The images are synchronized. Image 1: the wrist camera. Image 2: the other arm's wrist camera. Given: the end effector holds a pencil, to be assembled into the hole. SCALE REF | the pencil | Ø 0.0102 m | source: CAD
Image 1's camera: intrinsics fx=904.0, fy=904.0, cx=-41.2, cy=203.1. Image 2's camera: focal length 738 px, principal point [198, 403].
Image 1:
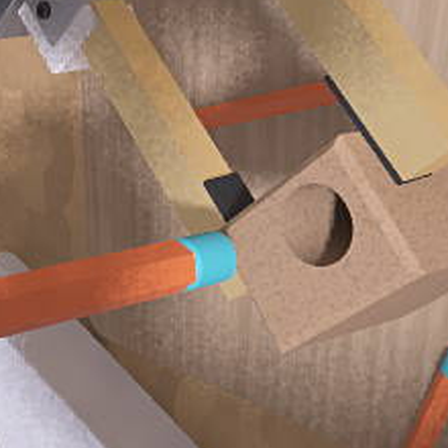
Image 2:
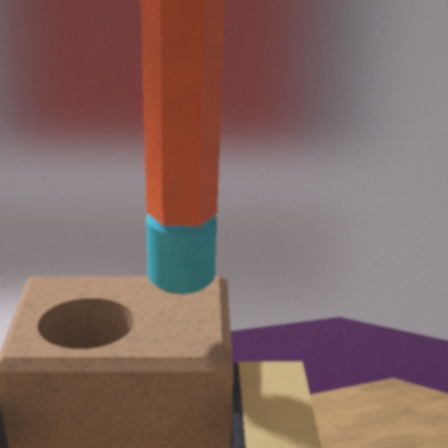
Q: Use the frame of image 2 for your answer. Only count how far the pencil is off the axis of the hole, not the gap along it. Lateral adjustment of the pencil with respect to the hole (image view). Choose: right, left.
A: Left

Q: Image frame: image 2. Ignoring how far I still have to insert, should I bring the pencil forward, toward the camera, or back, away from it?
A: I should bring it back.

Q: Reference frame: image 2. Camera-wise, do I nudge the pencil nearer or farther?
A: farther

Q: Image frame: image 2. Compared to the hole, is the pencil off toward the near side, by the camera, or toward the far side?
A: Toward the near side, 5 mm.
